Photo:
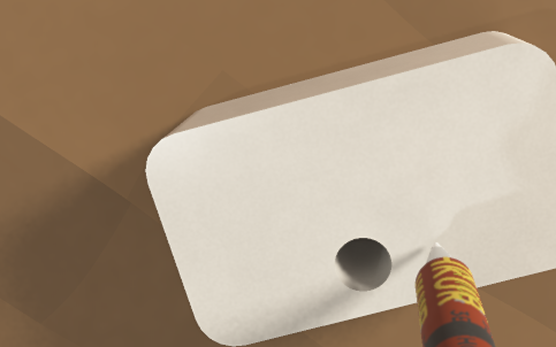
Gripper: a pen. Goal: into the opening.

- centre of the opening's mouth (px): [363, 264]
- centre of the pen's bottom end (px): [435, 244]
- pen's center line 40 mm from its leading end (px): [455, 334]
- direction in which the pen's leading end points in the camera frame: [0.02, -0.24, 0.97]
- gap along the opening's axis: 2 mm
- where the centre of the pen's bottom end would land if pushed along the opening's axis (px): [434, 241]
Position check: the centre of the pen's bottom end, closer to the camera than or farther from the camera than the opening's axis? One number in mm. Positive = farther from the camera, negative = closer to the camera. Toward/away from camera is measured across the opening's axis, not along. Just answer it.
-3
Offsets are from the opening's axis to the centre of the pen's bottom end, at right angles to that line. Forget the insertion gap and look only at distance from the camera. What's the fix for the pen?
Move it away from the camera.
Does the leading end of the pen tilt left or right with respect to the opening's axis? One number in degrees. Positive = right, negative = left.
0.9
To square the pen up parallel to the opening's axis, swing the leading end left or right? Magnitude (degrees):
left, 0.9°
